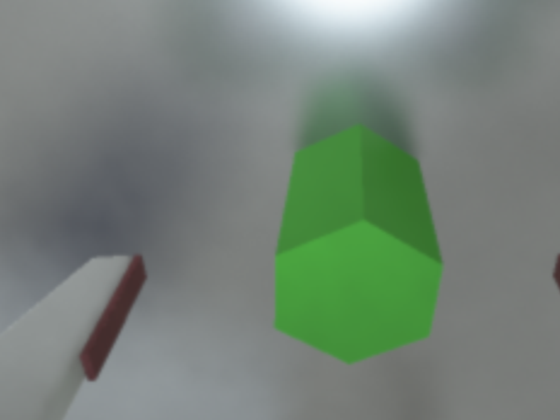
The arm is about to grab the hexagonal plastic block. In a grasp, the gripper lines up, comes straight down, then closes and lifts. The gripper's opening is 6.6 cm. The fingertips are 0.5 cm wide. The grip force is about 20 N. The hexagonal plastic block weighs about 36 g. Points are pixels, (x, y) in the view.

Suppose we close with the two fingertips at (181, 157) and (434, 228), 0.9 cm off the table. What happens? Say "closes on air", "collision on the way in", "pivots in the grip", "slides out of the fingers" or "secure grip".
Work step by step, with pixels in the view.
Way in: clear.
The fingers overlap it by 3.5 cm from their tips.
Width at the pads: 3.3 cm
Once gripped, the pads press on it about 10° from head-on.
Weight: about 36 g
Center of mass: (355, 234), 0.0 cm horizontally from the middle of where it's gripped
The pads can hold that.
Answer: secure grip
